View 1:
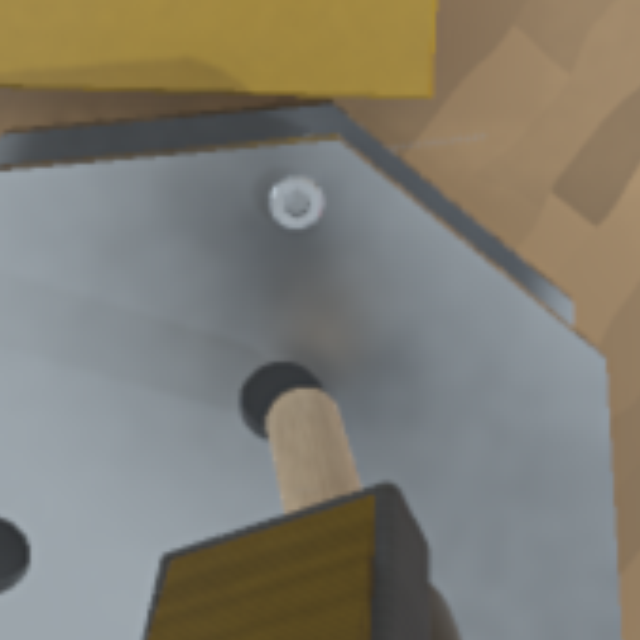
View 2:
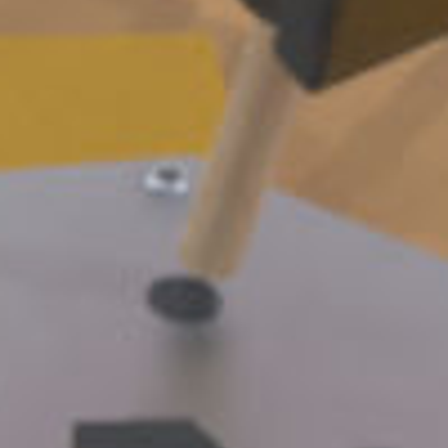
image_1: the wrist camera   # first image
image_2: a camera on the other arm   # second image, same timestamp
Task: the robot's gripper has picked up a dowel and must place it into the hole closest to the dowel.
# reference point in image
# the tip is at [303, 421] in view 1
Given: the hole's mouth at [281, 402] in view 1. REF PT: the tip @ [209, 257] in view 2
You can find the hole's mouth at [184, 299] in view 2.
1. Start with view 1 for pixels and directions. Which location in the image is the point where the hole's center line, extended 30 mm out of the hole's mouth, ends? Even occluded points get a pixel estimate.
[279, 520]
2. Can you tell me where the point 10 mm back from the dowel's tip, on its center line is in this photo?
[314, 466]
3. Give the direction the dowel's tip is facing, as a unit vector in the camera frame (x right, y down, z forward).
[-0.21, -0.25, 0.94]
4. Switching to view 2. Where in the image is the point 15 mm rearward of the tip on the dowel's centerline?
[240, 167]
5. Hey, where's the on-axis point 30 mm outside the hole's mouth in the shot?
[215, 104]
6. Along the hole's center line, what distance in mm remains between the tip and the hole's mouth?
6.5 mm
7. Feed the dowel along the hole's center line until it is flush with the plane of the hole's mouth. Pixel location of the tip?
[202, 297]
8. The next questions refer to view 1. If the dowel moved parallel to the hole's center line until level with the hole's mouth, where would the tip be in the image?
[302, 399]
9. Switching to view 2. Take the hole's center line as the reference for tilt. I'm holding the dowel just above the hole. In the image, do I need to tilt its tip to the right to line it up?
Yes
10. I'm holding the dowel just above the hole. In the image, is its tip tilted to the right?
No
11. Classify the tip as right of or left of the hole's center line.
Right
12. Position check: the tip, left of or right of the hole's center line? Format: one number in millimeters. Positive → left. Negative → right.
-2.3
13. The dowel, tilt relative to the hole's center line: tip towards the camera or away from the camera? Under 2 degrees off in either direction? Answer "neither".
Away
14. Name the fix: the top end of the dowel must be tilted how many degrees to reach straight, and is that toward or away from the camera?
3 degrees away from the camera
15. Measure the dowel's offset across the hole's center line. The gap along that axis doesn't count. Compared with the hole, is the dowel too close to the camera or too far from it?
Too far
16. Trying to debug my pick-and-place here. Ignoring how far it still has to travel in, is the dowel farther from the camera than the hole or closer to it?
Farther
